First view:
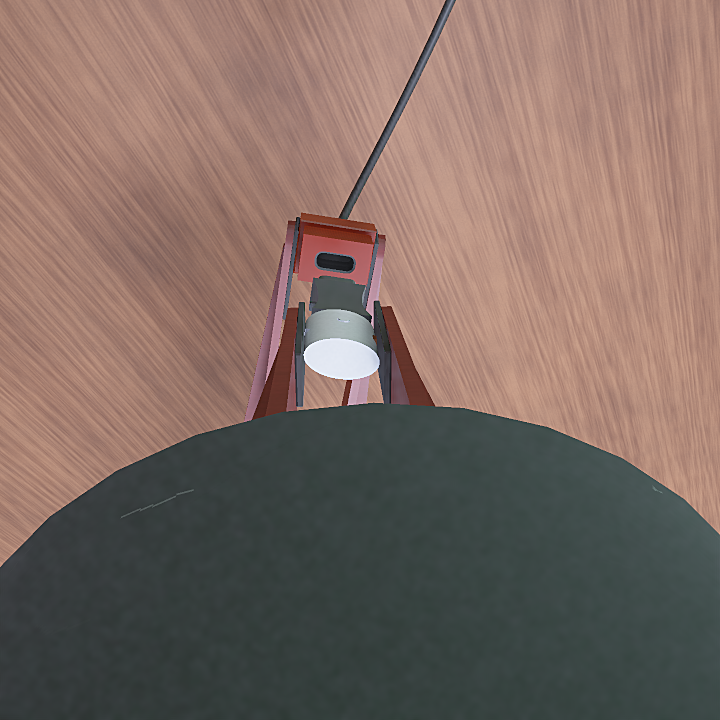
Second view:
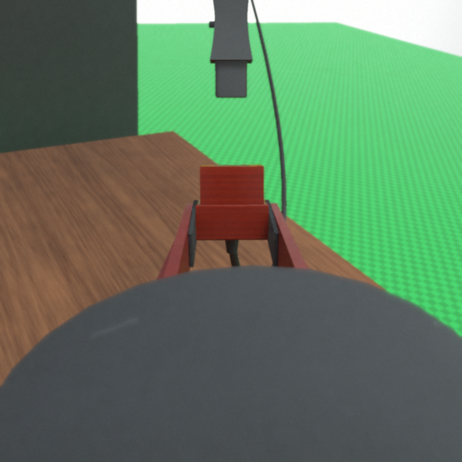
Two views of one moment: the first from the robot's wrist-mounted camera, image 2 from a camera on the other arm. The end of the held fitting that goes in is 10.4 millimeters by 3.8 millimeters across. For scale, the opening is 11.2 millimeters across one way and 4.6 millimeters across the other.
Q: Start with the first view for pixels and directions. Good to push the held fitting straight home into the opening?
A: Yes. It's lined up and straight, so push it straight in.
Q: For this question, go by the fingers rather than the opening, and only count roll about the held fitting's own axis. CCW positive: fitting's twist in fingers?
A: -10°
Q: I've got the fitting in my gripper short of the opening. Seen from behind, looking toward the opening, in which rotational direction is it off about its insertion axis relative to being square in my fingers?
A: Clockwise
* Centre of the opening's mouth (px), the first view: x=335, y=262
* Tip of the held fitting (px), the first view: x=336, y=283
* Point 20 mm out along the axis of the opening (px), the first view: x=336, y=281
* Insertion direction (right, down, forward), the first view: [-0.05, -0.37, 0.93]
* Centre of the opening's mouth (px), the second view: x=231, y=165
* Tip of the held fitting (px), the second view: x=231, y=97
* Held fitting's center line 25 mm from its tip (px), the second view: x=230, y=16
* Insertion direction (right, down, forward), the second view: [0.00, 0.99, 0.17]
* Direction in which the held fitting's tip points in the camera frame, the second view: [0.00, 0.99, 0.17]
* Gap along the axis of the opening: 22.3 mm
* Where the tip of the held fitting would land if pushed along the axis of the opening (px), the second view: x=231, y=165
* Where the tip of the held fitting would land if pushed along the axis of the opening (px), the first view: x=335, y=262
